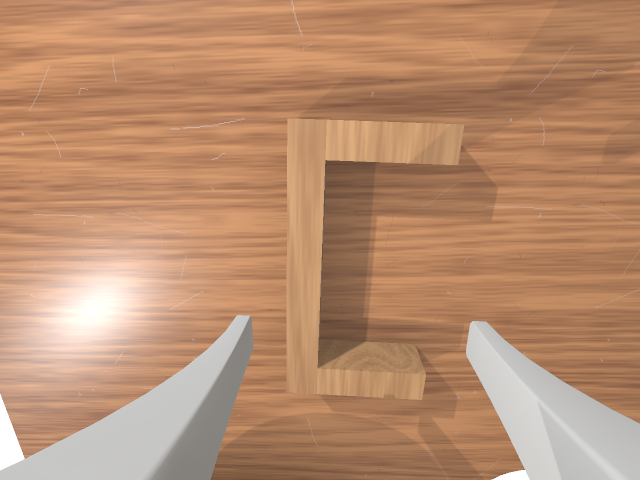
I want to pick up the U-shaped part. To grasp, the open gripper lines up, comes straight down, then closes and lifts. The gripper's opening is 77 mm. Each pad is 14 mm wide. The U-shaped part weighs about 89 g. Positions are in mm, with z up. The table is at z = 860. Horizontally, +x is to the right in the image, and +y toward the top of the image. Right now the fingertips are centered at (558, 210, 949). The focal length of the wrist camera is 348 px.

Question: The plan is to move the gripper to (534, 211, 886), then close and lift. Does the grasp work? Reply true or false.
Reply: true

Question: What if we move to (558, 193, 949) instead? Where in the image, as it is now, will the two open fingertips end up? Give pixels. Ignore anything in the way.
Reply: (255, 371) and (462, 377)

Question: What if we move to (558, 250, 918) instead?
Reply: (263, 206) and (452, 209)

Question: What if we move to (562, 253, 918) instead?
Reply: (273, 199) and (464, 201)
